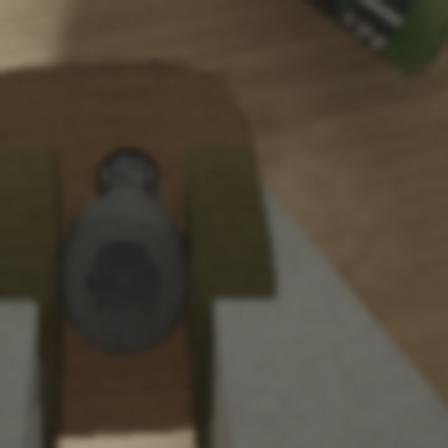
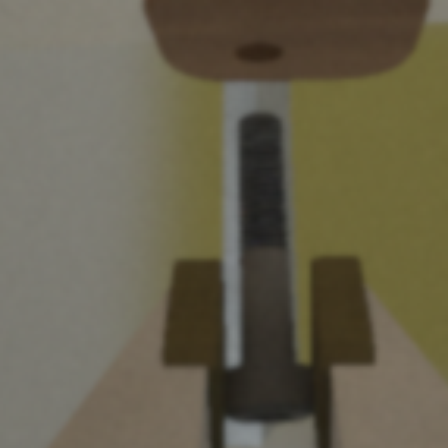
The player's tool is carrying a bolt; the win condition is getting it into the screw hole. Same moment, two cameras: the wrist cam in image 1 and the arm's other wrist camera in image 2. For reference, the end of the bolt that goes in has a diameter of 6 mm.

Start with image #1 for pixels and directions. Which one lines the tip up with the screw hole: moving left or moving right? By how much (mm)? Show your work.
Tip at (129, 187), screw hole at (128, 183)
Gap along the axis ≈ 9.3 mm
Pushed straight in, it lands at (128, 184)
Its miss has a component of 0.1 px right
Scale that way ≈ 9.62 px/mm
Offset = 0.1 / 9.62 = 0.0 mm
Answer: 0.0 mm
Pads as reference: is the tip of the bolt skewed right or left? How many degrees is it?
1 deg right
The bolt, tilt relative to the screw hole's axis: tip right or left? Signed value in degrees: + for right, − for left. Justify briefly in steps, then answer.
Tip at (129, 187)
30 mm back along its center line: (124, 274)
If it were straight, that would be at (132, 201)
The difference has a component of 8.8 px left
At about 14.32 px/mm, that's 8.8 / 14.32 = 0.6 mm
Its back end leans asin(0.6 / 30) = 1° that way, so its tip points right
Answer: 1
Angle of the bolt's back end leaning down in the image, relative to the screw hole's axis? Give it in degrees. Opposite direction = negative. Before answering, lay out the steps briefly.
Tip at (129, 187)
30 mm back along its center line: (124, 274)
If it were straight, that would be at (132, 201)
The difference has a component of 73.7 px down in the image
At about 16.35 px/mm, that's 73.7 / 16.35 = 4.5 mm
Its back end leans asin(4.5 / 30) = 9° that way, so its tip points up in the image
Answer: 9
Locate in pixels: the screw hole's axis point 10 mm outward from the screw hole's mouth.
(129, 186)
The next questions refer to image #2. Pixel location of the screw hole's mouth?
(258, 53)
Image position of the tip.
(259, 121)
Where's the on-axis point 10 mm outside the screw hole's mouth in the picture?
(259, 127)
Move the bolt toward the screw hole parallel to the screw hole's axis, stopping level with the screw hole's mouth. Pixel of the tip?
(258, 52)
